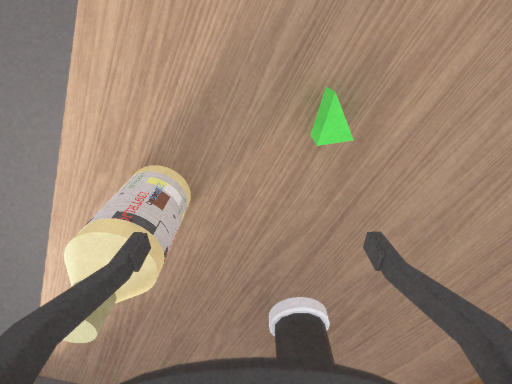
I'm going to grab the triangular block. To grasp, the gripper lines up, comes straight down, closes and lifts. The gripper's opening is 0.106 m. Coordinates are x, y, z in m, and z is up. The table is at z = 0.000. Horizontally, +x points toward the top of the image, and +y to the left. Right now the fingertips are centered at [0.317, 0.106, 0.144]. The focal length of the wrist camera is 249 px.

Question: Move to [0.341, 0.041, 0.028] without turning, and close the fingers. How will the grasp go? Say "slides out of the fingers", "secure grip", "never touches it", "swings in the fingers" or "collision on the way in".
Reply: secure grip

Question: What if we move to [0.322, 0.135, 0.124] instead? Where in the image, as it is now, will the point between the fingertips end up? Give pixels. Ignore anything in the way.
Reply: [205, 208]

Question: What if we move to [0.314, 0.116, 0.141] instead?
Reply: [237, 239]

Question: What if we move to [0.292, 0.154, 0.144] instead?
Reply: [169, 274]

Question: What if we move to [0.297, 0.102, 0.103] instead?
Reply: [263, 221]
